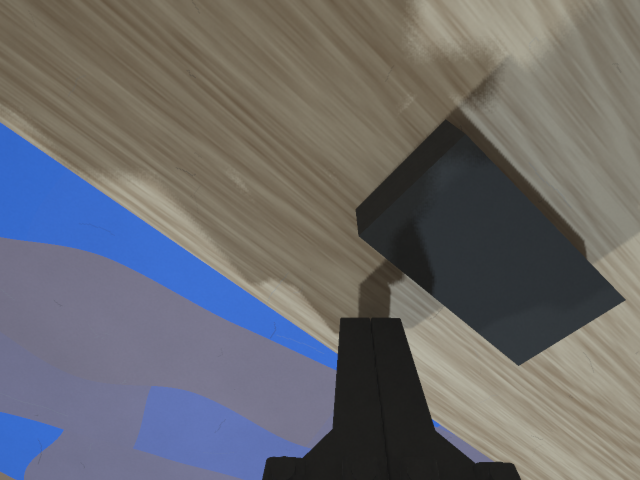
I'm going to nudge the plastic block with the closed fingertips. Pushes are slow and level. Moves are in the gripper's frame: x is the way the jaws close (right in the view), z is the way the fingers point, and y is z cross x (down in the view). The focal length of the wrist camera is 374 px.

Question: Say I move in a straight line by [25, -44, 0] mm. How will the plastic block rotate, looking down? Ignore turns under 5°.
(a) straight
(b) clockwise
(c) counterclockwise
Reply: b

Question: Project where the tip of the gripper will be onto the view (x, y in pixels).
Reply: [477, 208]

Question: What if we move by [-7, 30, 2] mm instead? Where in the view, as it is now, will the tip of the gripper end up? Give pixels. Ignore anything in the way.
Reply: [346, 399]

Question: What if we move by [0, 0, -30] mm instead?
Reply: [379, 430]
